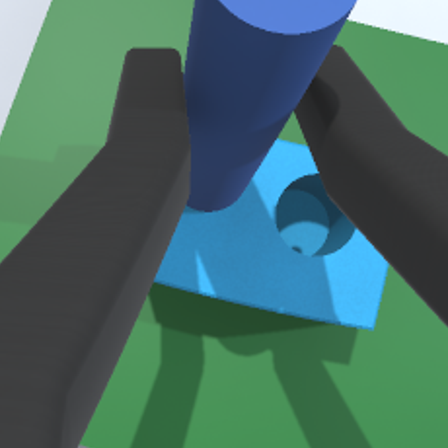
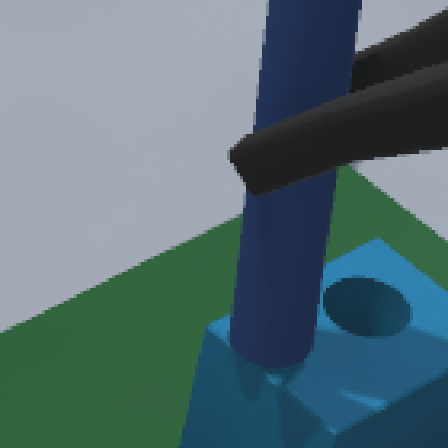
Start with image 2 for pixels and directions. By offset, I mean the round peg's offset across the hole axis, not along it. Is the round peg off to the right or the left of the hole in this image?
The left
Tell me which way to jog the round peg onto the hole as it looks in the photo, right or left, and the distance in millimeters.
Right, 19 millimeters
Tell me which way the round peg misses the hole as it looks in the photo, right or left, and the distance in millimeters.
Left, 19 millimeters
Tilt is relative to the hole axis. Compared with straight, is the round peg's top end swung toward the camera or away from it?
The top end is swung away from the camera.
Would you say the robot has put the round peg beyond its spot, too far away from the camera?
No
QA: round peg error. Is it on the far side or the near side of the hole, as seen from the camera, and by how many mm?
Near side, 21 mm
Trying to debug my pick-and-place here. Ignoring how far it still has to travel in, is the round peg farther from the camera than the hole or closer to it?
Closer
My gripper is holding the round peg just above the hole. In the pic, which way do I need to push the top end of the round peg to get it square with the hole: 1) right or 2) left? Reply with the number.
1
